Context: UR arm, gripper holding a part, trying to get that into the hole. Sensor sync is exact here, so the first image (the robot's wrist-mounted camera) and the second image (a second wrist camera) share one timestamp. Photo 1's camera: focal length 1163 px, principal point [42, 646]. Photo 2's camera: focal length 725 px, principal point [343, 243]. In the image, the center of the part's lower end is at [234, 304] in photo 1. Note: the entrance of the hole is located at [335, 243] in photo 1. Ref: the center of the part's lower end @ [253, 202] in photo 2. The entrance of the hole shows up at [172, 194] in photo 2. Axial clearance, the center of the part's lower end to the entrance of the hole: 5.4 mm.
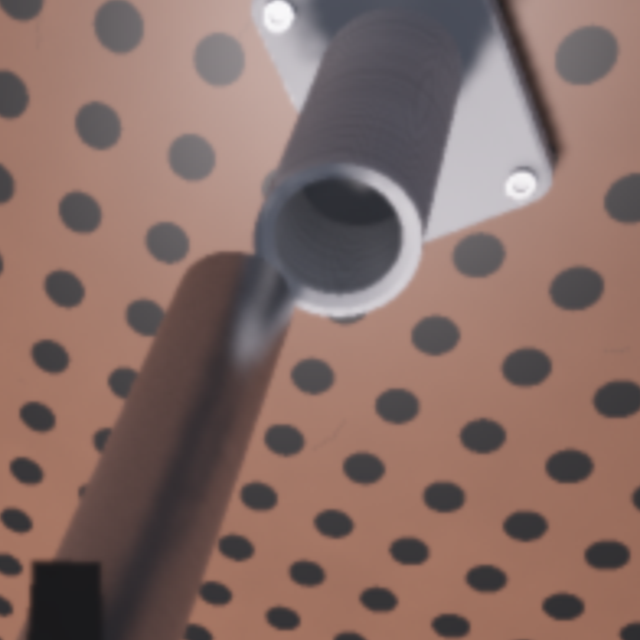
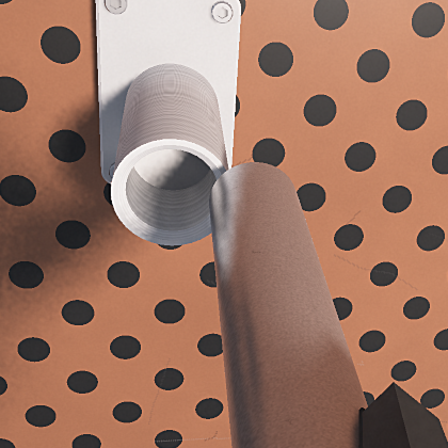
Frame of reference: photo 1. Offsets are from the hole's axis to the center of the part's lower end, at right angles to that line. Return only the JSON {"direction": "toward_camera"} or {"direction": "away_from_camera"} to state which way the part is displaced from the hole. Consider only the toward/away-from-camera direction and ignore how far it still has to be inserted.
{"direction": "away_from_camera"}
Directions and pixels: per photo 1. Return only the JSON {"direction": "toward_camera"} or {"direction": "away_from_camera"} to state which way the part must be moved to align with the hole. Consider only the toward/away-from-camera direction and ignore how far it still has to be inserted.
{"direction": "toward_camera"}
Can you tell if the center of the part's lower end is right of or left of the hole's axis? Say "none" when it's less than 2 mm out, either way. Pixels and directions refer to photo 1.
Left
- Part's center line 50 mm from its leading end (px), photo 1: [158, 495]
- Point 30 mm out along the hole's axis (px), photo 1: [300, 350]
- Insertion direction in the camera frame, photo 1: [0.32, -0.74, 0.59]
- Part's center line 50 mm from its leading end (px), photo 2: [280, 330]
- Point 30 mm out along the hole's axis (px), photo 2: [172, 260]
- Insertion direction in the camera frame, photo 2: [-0.20, -0.49, 0.85]
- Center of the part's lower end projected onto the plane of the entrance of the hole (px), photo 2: [251, 192]
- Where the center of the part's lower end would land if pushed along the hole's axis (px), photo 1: [241, 287]
